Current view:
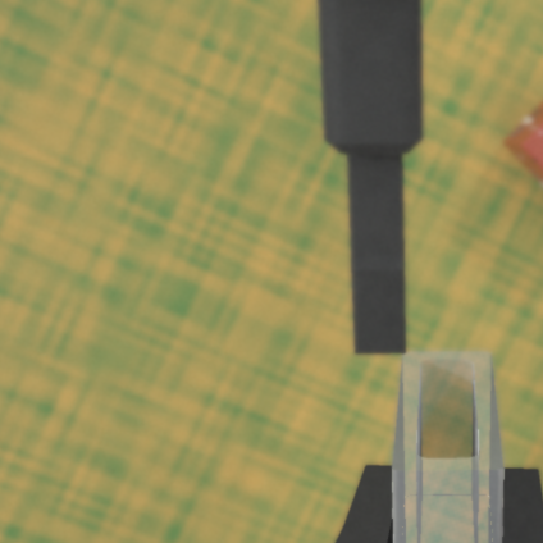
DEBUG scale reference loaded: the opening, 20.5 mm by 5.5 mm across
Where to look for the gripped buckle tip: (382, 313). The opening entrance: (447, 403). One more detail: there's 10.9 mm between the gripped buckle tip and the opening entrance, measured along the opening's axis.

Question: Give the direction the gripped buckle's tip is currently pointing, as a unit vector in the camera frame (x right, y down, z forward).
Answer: [-0.02, 0.93, 0.37]
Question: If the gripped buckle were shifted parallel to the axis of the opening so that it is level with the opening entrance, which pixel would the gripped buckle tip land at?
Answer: (385, 424)
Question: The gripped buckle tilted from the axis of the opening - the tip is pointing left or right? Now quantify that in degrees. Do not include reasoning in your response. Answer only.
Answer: 0°
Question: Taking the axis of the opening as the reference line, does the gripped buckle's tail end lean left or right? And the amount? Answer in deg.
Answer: 0°
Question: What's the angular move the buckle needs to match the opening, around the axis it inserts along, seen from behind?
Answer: 2 degrees clockwise
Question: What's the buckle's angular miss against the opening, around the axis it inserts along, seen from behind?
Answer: 2 degrees counterclockwise
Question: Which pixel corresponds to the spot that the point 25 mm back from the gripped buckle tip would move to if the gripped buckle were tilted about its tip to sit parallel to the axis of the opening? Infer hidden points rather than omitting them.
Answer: (374, 18)
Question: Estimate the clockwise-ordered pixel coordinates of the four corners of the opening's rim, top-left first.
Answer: (420, 358), (473, 358), (479, 457), (415, 458)
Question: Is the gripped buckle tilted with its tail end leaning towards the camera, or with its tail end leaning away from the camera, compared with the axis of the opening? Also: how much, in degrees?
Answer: 0°
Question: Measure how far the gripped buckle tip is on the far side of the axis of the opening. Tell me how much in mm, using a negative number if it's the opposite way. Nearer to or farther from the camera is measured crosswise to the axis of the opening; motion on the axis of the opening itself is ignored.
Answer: -4
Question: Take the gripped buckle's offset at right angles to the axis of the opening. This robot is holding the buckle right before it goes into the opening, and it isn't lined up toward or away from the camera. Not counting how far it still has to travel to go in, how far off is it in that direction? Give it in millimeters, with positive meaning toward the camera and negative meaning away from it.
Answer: +4 mm
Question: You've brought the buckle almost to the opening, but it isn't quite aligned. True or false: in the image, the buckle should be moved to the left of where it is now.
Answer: False
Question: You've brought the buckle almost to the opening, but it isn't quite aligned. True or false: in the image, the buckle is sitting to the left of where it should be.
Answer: True
